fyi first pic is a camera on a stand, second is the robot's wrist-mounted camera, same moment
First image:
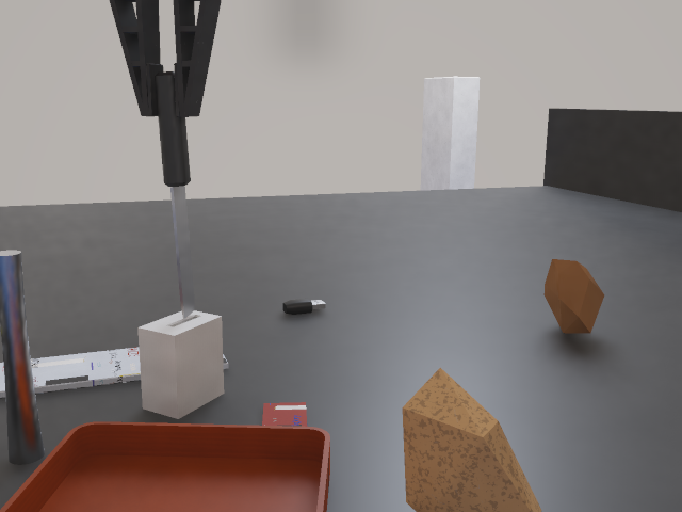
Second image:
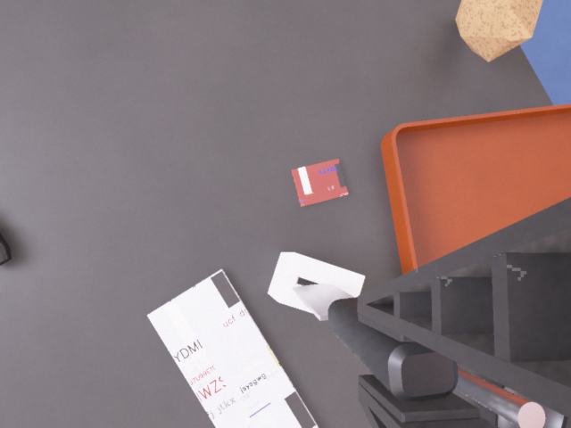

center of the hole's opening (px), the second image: (318, 287)
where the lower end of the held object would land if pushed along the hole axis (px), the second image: (308, 285)
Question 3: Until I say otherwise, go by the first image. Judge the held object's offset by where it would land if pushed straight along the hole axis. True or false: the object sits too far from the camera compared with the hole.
True
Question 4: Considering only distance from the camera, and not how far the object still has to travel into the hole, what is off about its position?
It is too far from the camera
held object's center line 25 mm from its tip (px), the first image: (185, 272)
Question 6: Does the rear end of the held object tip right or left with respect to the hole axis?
left
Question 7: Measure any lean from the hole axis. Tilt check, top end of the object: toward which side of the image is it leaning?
Left
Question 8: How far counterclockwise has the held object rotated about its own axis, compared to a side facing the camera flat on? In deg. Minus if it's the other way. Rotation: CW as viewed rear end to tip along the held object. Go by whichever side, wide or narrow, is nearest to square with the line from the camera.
-19
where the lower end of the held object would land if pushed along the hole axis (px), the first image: (189, 318)
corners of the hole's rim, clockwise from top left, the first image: (168, 325), (194, 314), (199, 315), (173, 326)
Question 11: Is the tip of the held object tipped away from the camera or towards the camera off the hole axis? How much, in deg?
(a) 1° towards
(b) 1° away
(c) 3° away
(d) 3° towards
d
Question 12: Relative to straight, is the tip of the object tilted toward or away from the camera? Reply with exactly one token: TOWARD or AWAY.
TOWARD
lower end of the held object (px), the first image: (188, 314)
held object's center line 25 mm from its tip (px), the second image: (319, 293)
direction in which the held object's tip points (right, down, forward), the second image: [-0.13, 0.03, 0.99]
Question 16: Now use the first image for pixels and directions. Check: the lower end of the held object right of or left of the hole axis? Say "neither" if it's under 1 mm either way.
right
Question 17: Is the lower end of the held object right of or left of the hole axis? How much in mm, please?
3 mm right
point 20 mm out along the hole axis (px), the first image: (182, 286)
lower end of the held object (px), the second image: (309, 285)
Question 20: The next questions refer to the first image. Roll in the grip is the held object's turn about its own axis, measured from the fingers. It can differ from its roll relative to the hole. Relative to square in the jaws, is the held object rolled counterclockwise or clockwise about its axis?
counterclockwise
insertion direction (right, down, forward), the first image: [-0.01, 0.98, 0.22]
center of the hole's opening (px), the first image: (184, 320)
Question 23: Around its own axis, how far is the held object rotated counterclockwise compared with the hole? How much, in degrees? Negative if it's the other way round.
24
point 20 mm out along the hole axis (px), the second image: (327, 290)
